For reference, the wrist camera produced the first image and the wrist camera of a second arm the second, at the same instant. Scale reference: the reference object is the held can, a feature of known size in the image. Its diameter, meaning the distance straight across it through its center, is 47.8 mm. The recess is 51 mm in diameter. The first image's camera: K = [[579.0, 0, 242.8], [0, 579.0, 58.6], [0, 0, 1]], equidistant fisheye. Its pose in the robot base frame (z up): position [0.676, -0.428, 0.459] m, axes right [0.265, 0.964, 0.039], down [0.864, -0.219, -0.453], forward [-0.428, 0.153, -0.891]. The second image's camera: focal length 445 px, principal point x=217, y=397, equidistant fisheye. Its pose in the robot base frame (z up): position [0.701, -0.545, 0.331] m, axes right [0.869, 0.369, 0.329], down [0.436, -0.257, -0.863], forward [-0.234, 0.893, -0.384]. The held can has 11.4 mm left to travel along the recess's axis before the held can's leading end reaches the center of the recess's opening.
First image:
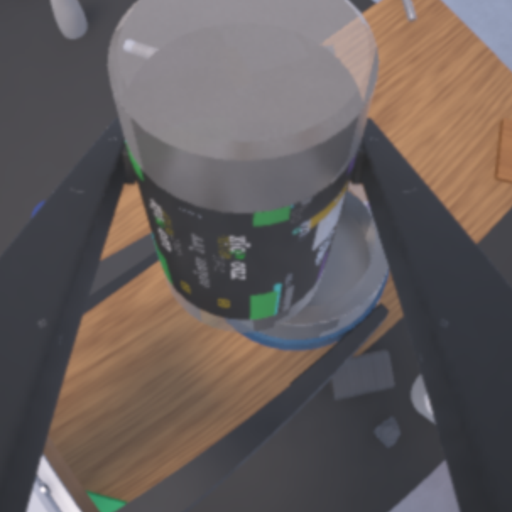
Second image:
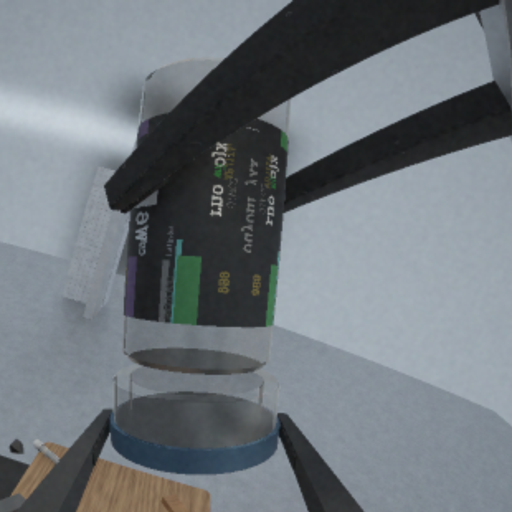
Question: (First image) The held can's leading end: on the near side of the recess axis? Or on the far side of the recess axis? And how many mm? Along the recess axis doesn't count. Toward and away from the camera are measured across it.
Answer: 14 mm to the near side
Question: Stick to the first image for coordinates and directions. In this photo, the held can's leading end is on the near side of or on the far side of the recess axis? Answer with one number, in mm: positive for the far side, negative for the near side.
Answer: -14
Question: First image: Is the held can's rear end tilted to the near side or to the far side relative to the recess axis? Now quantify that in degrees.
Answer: 0°
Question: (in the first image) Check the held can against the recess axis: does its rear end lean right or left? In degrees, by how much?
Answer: 2° right
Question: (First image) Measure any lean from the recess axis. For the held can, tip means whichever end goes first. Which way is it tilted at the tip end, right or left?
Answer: left
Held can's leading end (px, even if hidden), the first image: x=243, y=259
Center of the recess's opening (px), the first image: x=298, y=234
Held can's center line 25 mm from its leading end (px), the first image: x=243, y=221
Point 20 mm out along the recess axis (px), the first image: x=300, y=205
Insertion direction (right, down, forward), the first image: [0.04, 0.69, 0.72]
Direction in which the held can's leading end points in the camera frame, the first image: [0.00, 0.69, 0.72]
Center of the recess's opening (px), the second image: x=196, y=376
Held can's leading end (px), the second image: x=195, y=359
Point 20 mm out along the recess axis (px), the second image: x=198, y=324
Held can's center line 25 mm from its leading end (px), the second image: x=201, y=282
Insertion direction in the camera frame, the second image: [-0.05, 0.96, 0.29]
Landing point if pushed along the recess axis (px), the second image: x=194, y=392
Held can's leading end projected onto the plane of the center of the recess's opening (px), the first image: x=244, y=273
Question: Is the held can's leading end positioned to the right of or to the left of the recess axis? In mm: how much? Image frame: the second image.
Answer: 1 mm left
